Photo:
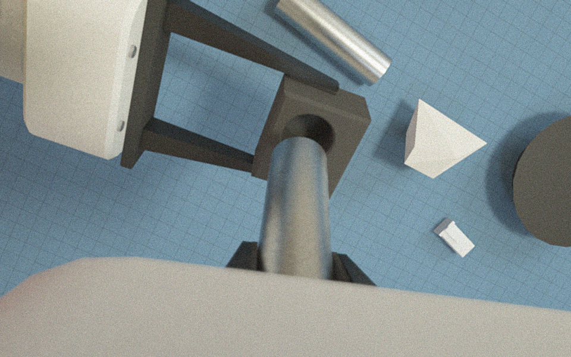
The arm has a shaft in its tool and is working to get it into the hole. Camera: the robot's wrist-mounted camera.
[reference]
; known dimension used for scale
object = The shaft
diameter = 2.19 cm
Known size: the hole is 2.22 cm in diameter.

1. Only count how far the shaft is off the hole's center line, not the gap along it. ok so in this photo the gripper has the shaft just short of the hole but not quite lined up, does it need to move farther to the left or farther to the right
farther to the right
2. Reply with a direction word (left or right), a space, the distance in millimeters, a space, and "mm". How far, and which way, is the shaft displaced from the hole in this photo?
left 4 mm
